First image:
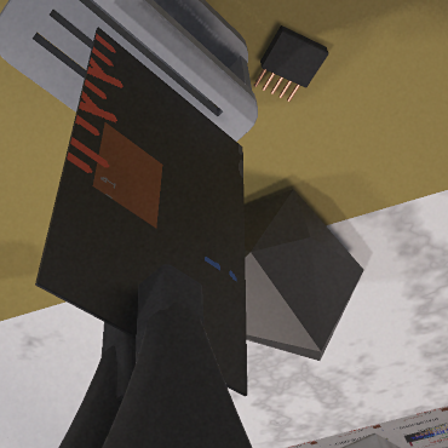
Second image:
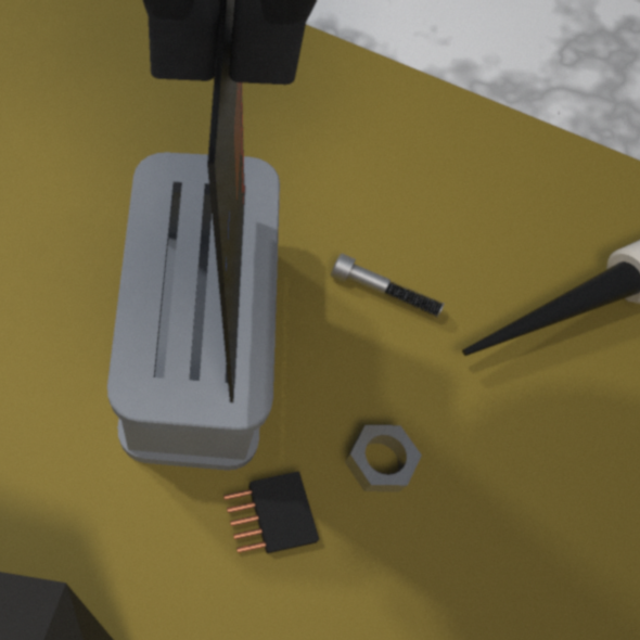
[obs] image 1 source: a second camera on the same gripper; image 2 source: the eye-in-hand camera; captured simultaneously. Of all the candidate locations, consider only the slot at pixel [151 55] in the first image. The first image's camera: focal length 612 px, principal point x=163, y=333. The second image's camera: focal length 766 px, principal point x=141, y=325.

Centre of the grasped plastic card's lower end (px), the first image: x=175, y=92
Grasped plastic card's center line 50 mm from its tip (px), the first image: x=164, y=218
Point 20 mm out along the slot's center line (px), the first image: x=150, y=92
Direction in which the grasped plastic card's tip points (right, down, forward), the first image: [0.06, -0.81, 0.58]
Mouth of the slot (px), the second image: x=235, y=278
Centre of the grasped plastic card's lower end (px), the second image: x=237, y=293
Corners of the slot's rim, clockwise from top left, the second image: x=236, y=185, x=245, y=185, x=235, y=383, x=224, y=383
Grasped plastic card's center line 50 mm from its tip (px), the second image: x=231, y=162
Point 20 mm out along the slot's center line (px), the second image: x=241, y=237
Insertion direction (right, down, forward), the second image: [0.04, 0.41, 0.91]
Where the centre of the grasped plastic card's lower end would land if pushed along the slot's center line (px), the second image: x=234, y=310
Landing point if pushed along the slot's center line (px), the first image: x=174, y=74

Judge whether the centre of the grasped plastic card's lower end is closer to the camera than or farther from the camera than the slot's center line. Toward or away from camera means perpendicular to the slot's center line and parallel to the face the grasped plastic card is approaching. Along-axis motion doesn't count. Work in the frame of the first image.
Farther

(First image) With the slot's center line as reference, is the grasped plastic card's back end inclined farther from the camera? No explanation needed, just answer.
Yes

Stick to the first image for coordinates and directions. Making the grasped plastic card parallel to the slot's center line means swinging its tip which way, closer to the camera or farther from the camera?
Farther

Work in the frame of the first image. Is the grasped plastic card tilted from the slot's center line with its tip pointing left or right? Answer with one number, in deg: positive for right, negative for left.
4

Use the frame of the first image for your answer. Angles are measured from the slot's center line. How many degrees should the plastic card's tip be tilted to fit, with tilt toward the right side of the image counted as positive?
-4°

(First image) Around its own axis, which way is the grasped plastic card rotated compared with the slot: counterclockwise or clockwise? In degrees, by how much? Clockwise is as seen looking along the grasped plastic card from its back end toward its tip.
0°

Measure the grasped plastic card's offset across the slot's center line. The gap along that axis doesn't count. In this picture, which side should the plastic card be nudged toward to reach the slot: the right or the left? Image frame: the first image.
It should be nudged toward the left.

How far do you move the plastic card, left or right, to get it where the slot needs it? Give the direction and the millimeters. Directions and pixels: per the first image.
7 mm left
